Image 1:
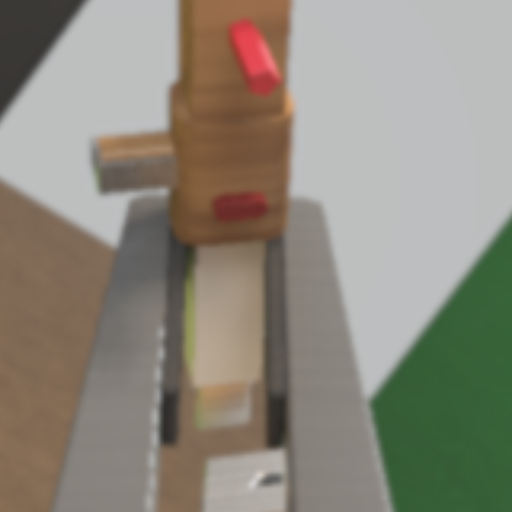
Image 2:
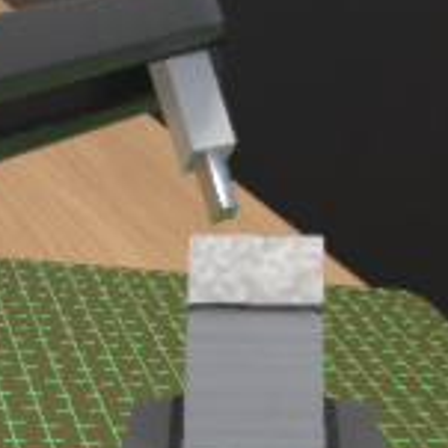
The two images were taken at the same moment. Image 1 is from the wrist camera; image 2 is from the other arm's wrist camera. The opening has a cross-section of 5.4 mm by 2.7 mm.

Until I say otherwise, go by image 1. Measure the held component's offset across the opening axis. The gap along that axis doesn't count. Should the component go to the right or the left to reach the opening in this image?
The right
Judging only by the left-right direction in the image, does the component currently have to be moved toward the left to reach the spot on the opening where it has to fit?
No
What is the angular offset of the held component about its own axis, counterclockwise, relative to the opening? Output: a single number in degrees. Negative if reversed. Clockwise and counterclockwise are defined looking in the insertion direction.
+12
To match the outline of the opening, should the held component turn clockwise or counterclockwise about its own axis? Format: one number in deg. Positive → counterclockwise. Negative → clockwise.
-12
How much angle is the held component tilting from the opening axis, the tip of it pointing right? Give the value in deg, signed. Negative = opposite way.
-9
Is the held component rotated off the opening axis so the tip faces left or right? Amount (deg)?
Left, 9°
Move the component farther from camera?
Yes
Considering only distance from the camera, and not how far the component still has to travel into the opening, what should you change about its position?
Move it farther from the camera
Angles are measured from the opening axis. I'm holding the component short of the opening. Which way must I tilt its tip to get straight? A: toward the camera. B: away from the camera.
A
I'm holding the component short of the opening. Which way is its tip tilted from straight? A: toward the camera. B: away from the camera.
B
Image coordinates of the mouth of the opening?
(279, 477)
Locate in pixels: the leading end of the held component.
(220, 417)
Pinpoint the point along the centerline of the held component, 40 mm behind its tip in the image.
(232, 55)
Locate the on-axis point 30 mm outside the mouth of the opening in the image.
(227, 192)
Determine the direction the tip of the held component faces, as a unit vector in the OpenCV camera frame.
[-0.01, 0.82, 0.57]
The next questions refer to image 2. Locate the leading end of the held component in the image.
(226, 214)
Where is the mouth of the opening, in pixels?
(255, 270)
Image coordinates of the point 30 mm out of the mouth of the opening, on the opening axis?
(258, 23)
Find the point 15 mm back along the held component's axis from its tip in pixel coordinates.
(186, 86)
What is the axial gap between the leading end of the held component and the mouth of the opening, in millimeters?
8.7 mm
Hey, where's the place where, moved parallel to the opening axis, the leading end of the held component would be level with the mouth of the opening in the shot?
(224, 288)
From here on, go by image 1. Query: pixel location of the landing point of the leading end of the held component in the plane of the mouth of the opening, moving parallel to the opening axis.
(236, 498)
